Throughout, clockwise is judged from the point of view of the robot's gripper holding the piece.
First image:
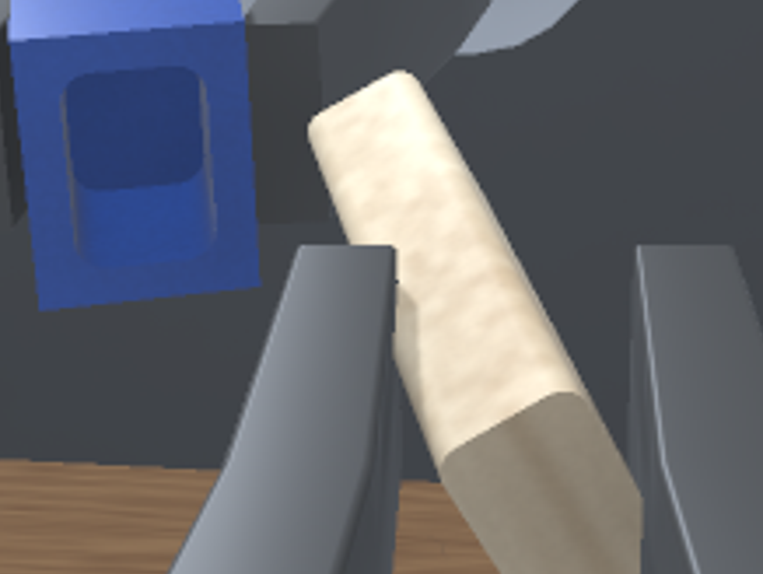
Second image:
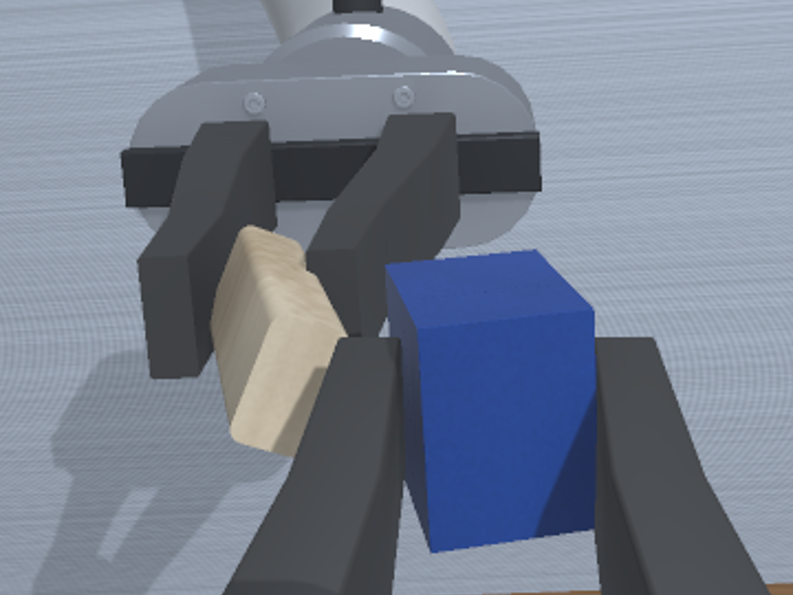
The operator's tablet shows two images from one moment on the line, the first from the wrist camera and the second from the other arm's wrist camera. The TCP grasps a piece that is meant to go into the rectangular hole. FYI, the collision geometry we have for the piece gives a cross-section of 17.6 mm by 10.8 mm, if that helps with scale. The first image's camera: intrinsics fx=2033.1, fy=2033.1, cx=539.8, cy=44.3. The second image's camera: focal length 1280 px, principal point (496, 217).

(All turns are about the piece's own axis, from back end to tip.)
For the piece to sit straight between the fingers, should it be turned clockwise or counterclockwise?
clockwise

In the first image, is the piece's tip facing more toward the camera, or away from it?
away
